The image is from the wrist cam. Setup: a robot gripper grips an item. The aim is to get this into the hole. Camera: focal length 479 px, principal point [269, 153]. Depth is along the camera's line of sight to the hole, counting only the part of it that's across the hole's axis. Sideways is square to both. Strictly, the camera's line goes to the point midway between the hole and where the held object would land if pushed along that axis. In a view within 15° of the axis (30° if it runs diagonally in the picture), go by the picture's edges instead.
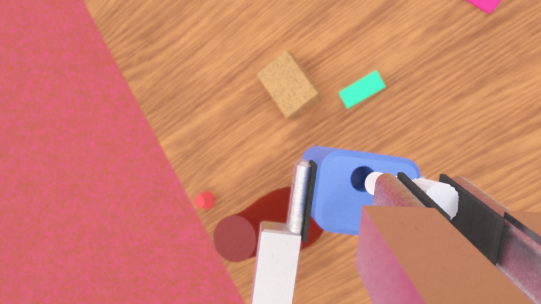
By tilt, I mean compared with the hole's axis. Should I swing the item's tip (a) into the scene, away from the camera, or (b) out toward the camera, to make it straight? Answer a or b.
a
